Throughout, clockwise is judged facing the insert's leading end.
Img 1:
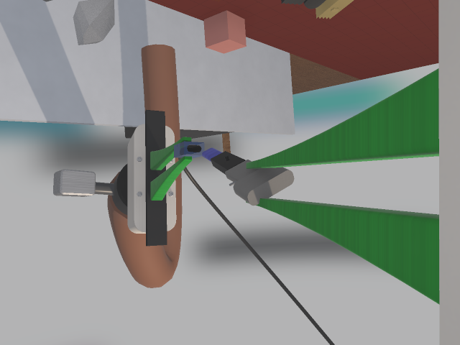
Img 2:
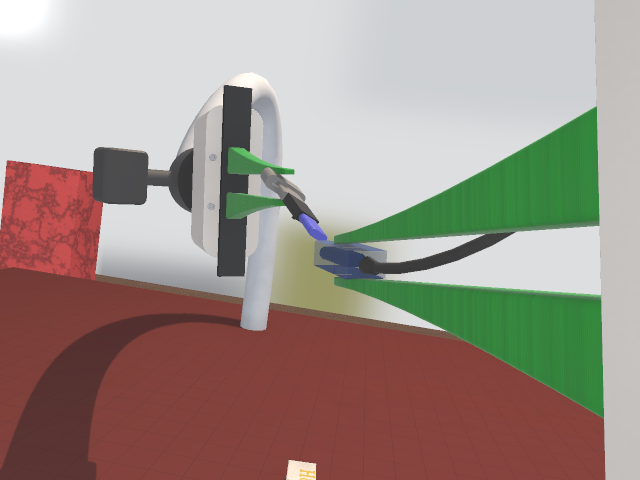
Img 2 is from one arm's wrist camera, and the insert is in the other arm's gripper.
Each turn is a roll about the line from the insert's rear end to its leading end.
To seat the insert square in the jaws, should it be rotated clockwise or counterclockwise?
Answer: counterclockwise

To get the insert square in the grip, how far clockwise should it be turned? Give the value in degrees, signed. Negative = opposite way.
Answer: -30
